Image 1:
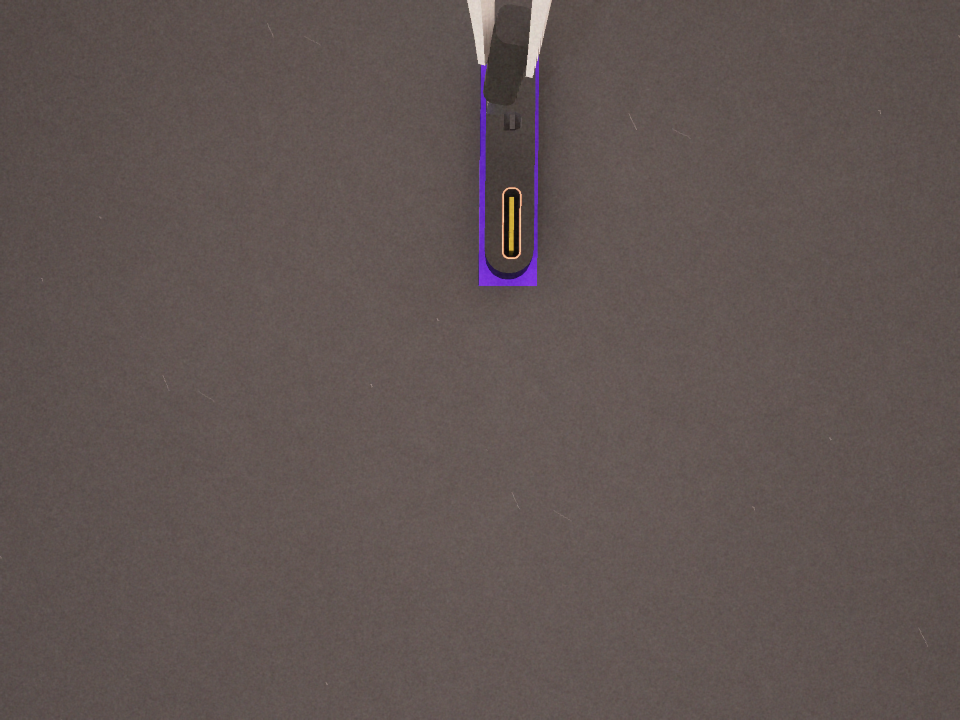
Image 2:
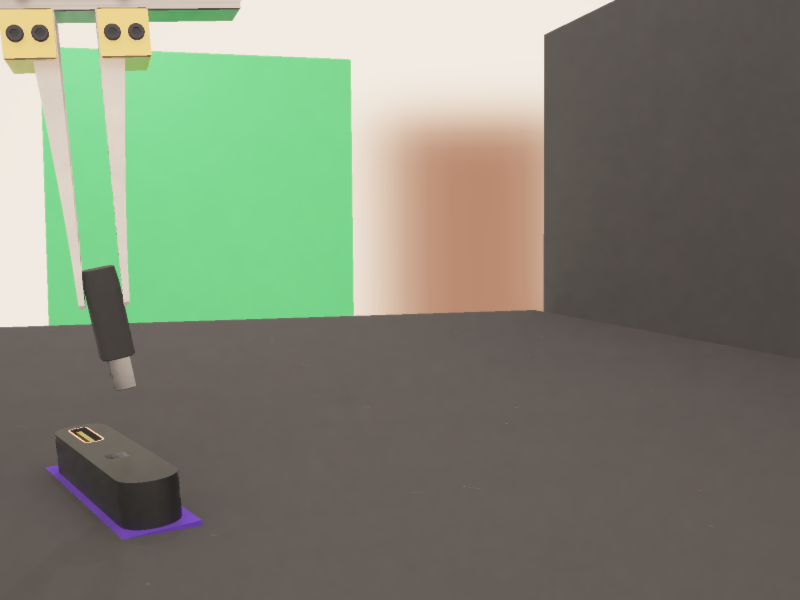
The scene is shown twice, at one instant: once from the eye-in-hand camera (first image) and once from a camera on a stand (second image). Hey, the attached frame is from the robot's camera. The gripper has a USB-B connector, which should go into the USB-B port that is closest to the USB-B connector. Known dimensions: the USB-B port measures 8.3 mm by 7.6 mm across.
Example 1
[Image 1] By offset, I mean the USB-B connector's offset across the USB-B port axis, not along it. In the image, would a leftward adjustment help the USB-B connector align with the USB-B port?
No

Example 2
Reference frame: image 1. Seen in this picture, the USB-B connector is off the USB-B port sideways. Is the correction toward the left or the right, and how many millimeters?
Toward the right, 7 mm

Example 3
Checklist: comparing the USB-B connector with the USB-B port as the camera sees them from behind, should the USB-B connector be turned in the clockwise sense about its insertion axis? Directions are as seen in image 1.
No

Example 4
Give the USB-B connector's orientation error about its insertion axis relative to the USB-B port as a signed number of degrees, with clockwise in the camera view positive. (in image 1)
6°

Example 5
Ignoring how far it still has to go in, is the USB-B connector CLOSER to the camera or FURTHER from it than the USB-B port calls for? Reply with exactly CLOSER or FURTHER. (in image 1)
CLOSER

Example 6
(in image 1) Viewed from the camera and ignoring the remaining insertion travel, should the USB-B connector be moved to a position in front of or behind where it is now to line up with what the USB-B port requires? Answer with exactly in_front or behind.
behind

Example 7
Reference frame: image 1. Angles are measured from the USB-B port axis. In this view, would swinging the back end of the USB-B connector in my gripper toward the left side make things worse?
No

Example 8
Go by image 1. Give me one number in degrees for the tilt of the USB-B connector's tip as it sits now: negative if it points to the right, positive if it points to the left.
+7°

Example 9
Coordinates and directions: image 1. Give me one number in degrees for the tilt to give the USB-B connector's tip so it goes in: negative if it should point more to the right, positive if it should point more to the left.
-7°
